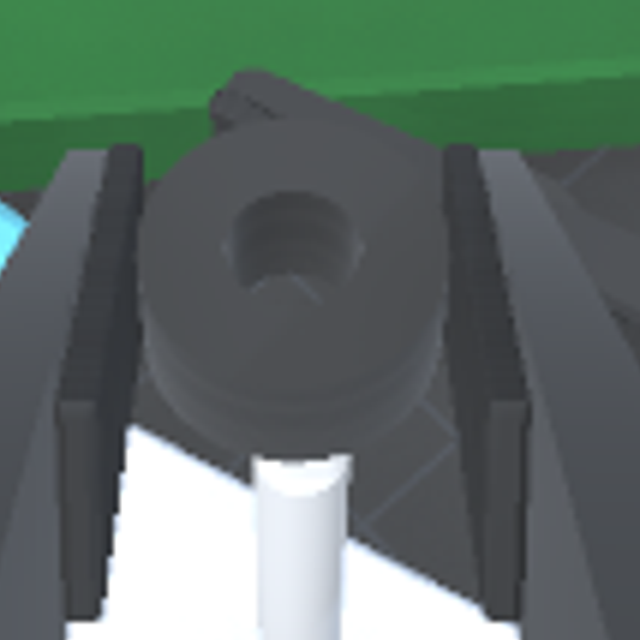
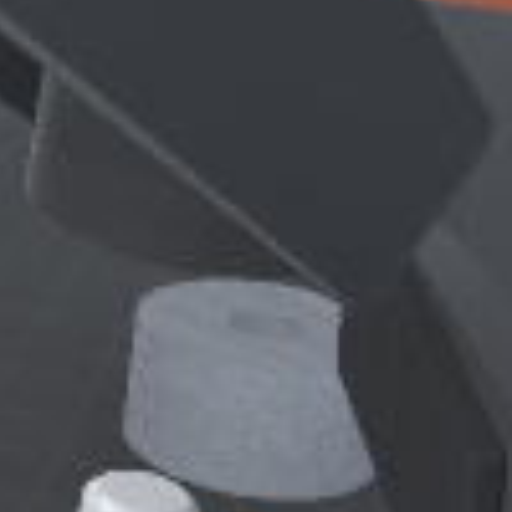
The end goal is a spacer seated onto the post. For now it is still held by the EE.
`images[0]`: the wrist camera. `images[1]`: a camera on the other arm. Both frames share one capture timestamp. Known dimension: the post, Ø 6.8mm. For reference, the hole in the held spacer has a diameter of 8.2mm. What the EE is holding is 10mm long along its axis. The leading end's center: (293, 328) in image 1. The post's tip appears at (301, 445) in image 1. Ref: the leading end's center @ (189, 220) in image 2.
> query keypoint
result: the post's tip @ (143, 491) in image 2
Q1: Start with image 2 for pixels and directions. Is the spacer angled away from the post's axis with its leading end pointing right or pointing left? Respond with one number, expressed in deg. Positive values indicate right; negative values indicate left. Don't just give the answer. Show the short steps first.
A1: Leading end at (189, 220)
10 mm back along its center line: (223, 50)
If it were straight, that would be at (223, 50)
The difference has a component of 0.0 px right
At about 18.23 px/mm, that's 0.0 / 18.23 = 0.0 mm
Its rear end leans asin(0.0 / 10) = 0° that way
Final answer: 0
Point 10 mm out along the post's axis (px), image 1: (301, 377)
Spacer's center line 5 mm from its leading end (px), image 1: (293, 289)
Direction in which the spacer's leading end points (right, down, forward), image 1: [0.00, 0.59, 0.80]
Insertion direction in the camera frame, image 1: [0.00, 0.59, 0.80]
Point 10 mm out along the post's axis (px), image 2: (174, 331)
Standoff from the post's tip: 16.5 mm
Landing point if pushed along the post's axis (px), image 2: (137, 486)
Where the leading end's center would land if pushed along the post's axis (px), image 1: (293, 445)
